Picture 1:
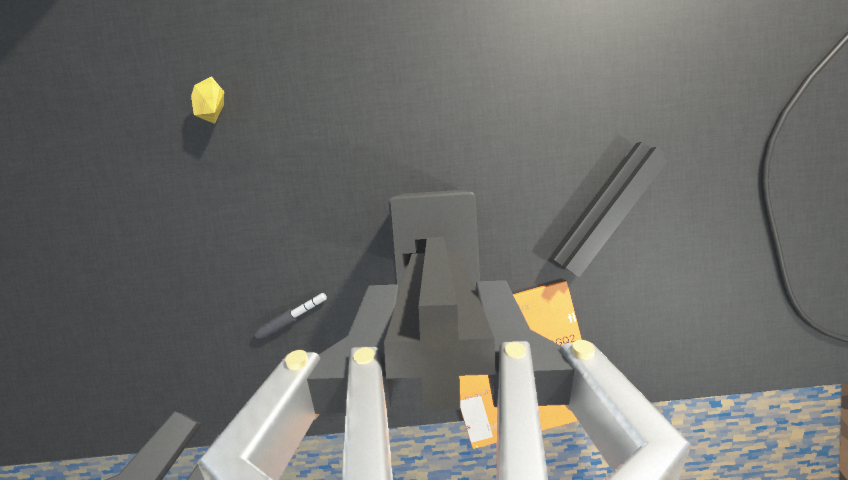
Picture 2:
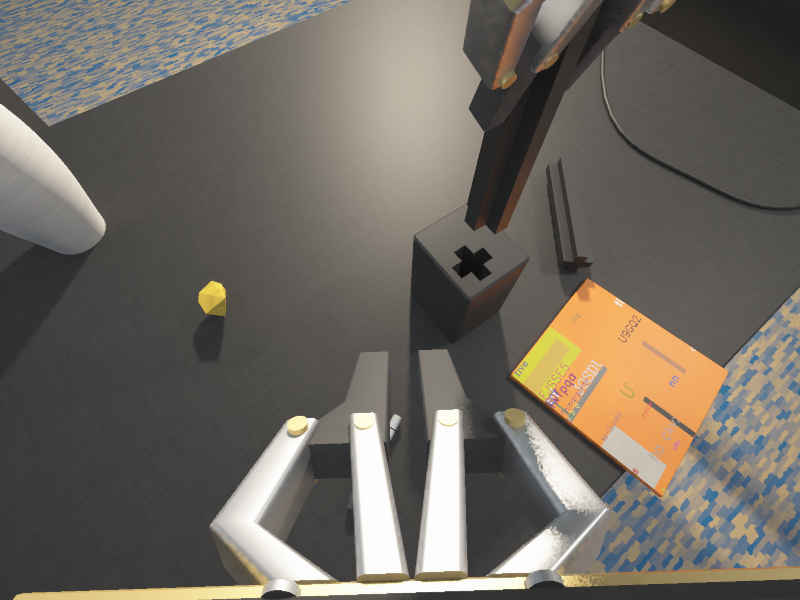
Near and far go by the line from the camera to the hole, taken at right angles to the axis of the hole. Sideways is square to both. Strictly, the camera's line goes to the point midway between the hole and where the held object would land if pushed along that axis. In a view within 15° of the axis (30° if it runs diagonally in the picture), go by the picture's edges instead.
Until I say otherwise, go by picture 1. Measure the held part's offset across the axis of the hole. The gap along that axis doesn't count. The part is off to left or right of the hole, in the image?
Right
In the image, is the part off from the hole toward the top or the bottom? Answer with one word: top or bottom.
top
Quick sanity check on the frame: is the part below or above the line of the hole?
Above
